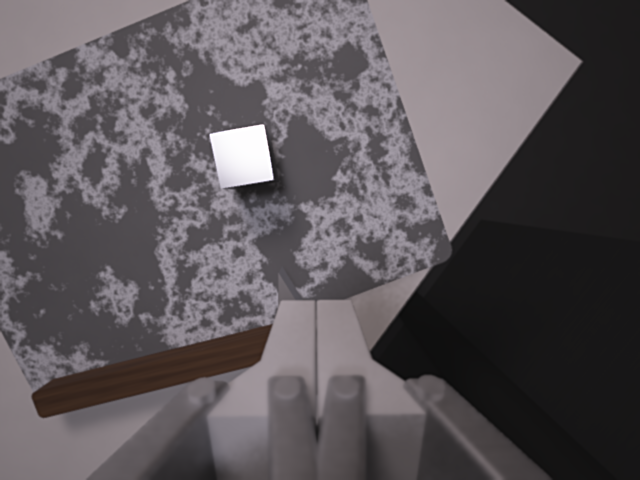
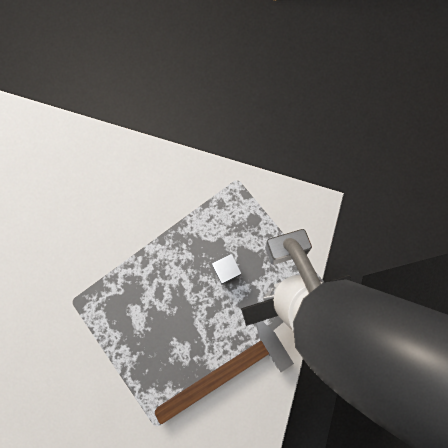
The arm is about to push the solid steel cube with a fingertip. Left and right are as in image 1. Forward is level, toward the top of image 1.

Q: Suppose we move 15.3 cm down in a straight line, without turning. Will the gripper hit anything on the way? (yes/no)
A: no
